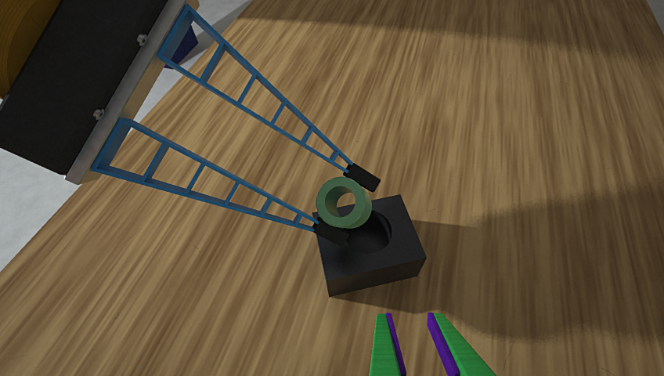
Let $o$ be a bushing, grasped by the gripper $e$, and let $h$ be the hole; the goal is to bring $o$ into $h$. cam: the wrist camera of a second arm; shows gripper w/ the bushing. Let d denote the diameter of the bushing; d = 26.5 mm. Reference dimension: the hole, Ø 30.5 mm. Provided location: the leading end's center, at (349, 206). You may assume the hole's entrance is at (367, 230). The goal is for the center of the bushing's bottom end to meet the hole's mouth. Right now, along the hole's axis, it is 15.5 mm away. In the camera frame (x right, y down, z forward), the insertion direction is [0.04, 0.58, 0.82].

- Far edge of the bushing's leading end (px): (349, 184)
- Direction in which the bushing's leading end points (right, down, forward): [0.25, 0.15, 0.96]
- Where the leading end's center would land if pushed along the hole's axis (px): (349, 219)
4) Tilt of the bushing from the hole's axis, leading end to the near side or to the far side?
Far side
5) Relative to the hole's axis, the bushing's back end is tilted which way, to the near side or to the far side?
Near side
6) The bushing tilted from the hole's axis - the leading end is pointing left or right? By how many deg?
Right, 9.8°
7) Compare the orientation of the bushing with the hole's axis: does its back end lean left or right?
Left
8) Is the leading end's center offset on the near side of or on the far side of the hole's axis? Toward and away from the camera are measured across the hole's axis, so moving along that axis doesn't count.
Far side
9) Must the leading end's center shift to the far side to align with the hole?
No
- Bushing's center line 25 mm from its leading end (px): (340, 201)
